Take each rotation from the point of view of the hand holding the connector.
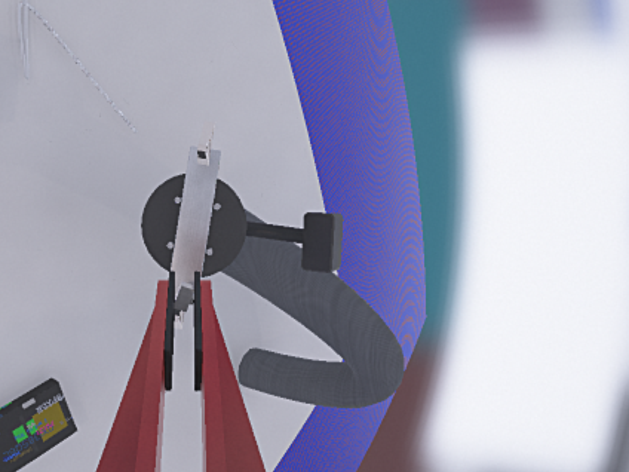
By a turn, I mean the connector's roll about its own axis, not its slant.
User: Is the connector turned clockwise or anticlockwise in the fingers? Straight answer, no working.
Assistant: Clockwise
